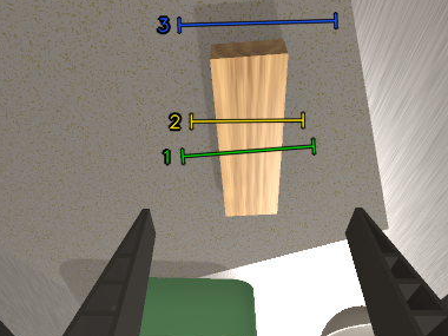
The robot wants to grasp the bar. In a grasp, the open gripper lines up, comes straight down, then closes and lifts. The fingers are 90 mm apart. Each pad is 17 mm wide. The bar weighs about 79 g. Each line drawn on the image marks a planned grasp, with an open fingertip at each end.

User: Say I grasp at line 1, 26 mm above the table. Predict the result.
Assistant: The fingers miss it, and close on air.
